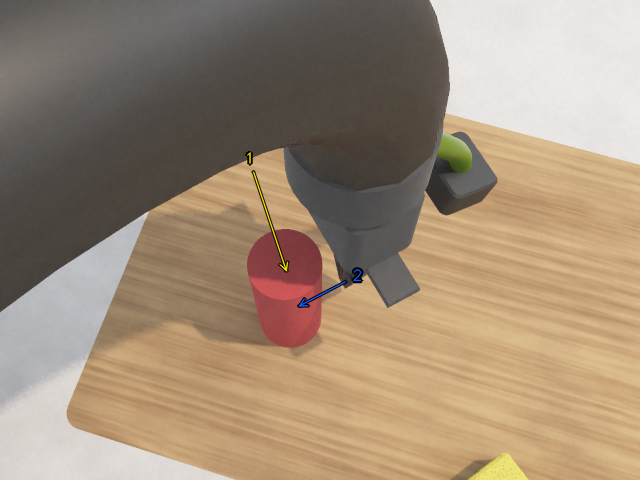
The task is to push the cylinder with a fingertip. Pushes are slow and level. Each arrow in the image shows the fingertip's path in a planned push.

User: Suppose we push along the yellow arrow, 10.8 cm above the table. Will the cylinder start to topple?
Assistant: Yes
